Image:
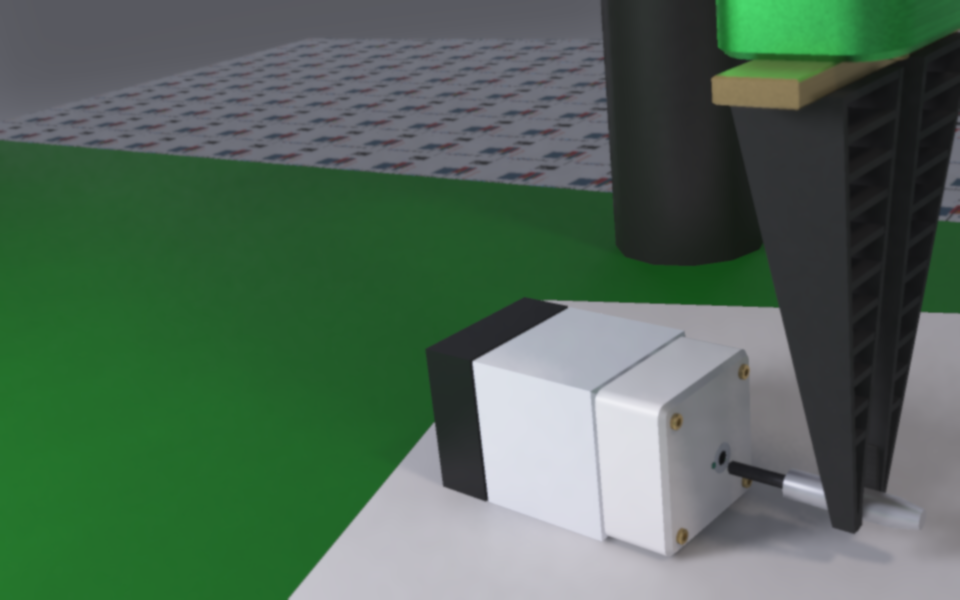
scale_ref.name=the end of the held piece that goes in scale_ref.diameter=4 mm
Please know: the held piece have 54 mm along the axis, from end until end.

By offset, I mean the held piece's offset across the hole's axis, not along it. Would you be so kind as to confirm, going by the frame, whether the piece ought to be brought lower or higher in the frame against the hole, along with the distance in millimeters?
Higher, 1.9 mm
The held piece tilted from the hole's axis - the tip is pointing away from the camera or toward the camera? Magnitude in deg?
toward, 3°
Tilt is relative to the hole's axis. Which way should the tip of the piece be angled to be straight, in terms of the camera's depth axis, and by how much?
Away from the camera, 3°
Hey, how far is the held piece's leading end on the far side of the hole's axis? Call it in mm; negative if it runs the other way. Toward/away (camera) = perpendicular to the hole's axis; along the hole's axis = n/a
+1.5
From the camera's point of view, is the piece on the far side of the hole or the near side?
The far side
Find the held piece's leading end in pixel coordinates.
(729, 466)
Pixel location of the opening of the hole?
(722, 457)
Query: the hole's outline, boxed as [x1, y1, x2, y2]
[718, 450, 726, 465]
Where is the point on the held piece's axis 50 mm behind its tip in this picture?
(906, 515)
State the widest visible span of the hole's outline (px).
16 px
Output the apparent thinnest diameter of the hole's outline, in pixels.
7 px
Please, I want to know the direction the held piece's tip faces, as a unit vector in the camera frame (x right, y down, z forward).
[-0.78, -0.16, 0.60]
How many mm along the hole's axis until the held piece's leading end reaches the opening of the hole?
2.1 mm
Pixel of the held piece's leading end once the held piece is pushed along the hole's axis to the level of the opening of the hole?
(723, 465)
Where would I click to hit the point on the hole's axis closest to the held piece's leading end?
(728, 459)
